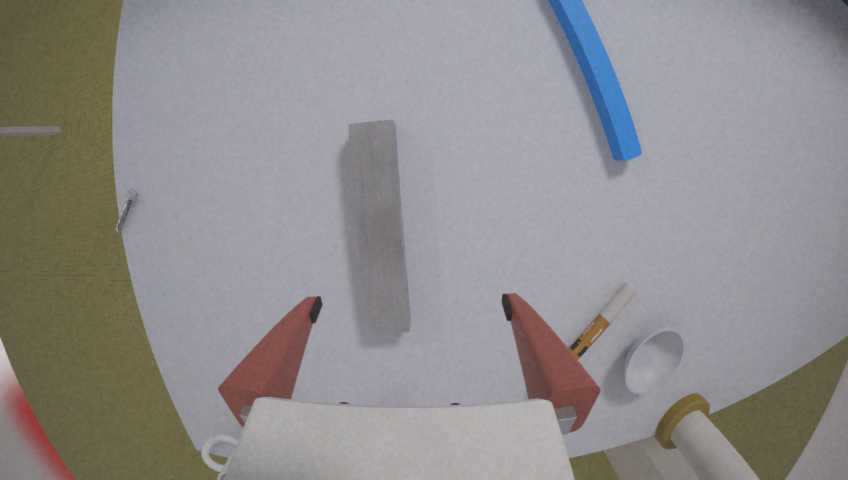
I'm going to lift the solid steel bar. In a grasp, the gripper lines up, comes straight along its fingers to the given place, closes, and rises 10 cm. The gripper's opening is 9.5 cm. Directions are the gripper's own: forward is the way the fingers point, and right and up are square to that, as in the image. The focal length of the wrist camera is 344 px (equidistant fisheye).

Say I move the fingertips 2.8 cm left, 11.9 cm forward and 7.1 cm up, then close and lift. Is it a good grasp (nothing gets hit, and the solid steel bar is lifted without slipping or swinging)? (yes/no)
no

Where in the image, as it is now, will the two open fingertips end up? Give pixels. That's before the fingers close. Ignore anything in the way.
(315, 131) and (438, 124)
